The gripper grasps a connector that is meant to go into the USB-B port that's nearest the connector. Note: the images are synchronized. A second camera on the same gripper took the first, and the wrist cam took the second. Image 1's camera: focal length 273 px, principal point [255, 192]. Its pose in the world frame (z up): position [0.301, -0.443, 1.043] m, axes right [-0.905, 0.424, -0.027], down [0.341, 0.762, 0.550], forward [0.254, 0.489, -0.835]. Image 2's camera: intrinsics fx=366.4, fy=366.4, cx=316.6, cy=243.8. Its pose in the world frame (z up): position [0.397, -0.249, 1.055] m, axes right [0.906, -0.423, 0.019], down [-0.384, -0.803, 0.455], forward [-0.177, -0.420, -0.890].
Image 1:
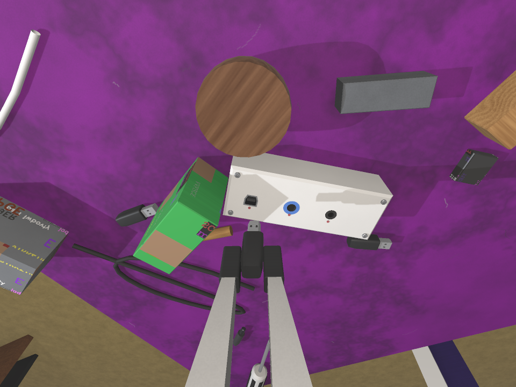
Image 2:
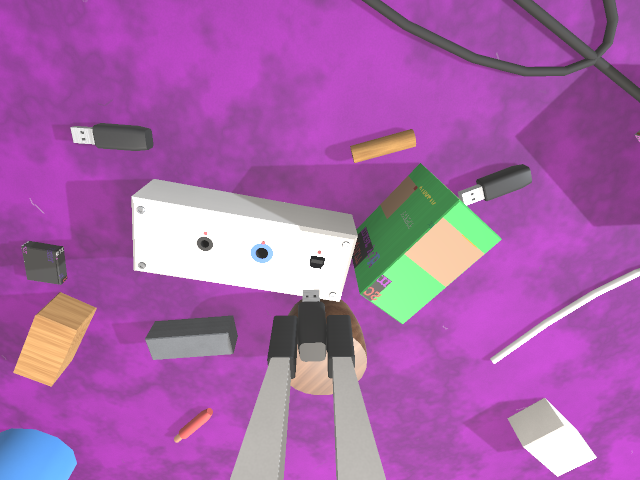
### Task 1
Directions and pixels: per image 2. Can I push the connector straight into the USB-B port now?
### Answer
Not yet. Twist the connector 12.3 degrees clockwise, as seen from its rear end. Move the connector 3.4 mm right and 1.7 mm toward the camera. Then push it straight in.
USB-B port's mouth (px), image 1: [251, 200]
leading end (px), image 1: [254, 224]
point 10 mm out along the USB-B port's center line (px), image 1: [250, 208]
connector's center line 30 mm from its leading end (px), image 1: [252, 260]
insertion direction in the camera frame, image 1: [0.03, -0.55, 0.83]
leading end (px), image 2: [311, 295]
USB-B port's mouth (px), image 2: [316, 262]
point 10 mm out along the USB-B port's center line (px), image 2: [317, 271]
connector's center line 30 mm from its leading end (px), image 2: [312, 337]
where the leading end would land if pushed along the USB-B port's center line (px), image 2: [310, 265]
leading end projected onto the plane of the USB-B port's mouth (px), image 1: [255, 198]
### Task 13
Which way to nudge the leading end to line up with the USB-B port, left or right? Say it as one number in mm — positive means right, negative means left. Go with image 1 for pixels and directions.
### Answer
-3.3
